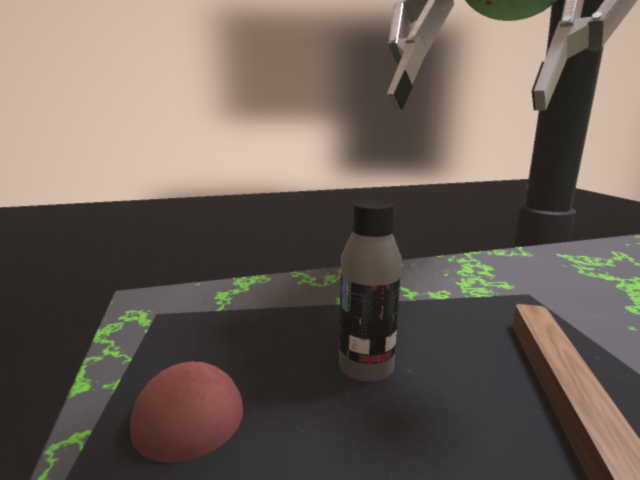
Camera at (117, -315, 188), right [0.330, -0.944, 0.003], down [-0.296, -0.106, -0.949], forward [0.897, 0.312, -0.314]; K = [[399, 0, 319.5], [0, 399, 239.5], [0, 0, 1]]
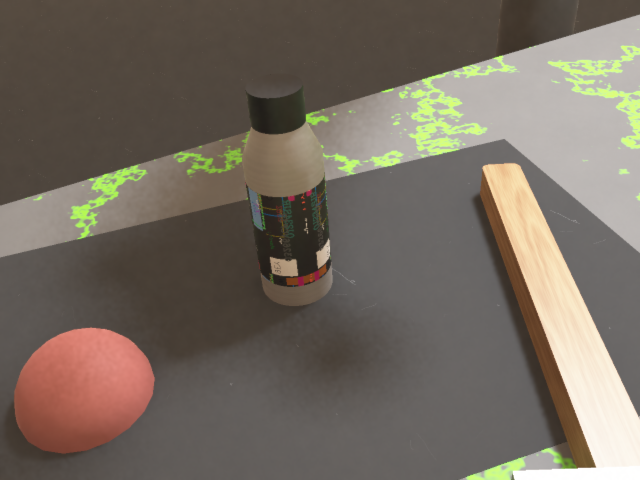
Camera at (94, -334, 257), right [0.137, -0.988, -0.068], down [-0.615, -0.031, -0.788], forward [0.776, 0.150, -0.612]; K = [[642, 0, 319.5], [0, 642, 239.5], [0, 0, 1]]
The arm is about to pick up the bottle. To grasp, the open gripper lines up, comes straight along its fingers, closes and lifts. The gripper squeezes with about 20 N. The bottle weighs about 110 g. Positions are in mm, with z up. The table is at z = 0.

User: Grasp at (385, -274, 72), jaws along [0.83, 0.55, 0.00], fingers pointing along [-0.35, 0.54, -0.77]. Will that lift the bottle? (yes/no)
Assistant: yes
